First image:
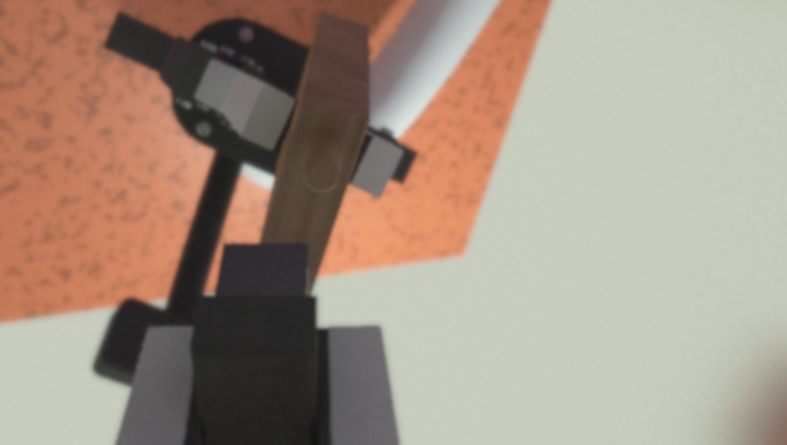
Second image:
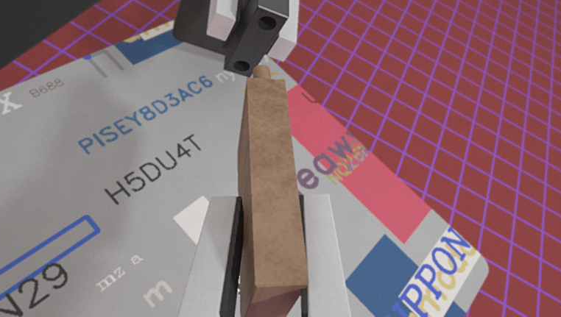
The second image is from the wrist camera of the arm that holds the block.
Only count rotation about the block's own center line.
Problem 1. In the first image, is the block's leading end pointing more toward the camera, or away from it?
toward
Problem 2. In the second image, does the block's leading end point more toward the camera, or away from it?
away
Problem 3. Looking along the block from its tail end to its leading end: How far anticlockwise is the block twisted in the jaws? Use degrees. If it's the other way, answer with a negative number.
-11
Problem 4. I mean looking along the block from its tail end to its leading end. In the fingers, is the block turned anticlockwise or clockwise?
clockwise
